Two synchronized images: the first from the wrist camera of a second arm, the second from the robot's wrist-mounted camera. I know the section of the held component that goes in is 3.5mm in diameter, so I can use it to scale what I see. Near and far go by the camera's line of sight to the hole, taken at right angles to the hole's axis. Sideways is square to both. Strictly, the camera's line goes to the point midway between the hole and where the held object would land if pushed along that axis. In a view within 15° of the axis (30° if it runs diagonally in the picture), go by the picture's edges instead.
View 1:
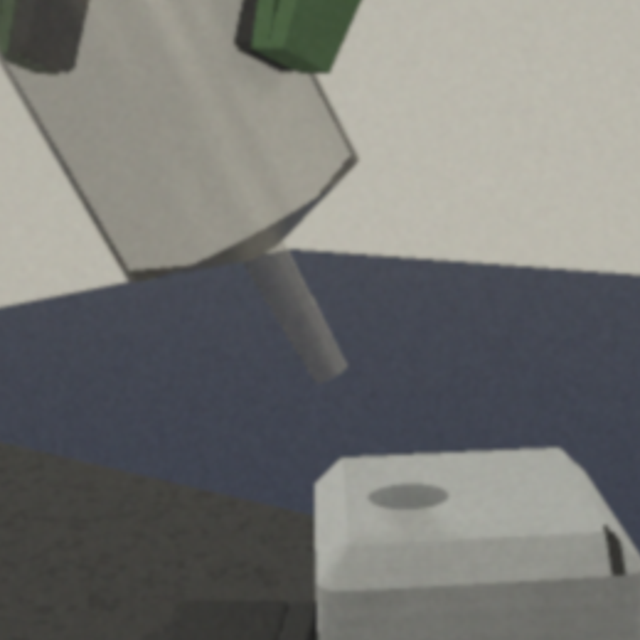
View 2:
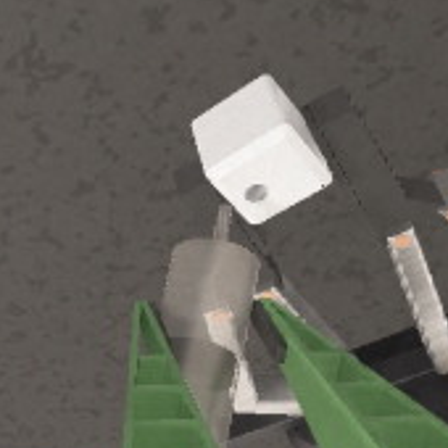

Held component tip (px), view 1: [330, 373]
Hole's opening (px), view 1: [408, 496]
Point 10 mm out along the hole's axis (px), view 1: [405, 367]
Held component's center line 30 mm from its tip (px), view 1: [139, 28]
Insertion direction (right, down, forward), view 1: [0.01, 0.98, 0.21]
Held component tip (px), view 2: [226, 207]
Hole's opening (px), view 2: [256, 193]
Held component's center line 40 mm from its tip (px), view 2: [195, 357]
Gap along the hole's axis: 8 mm
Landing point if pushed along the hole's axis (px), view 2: [220, 186]
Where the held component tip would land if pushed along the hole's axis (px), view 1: [334, 467]
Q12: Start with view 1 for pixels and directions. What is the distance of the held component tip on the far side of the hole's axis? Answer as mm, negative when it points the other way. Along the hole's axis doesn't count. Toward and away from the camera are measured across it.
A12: 8
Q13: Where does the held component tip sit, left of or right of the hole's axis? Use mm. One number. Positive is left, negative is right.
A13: 6
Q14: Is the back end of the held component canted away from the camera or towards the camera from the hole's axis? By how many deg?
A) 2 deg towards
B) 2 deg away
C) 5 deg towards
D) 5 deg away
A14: C
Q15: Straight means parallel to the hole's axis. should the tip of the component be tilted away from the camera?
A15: no
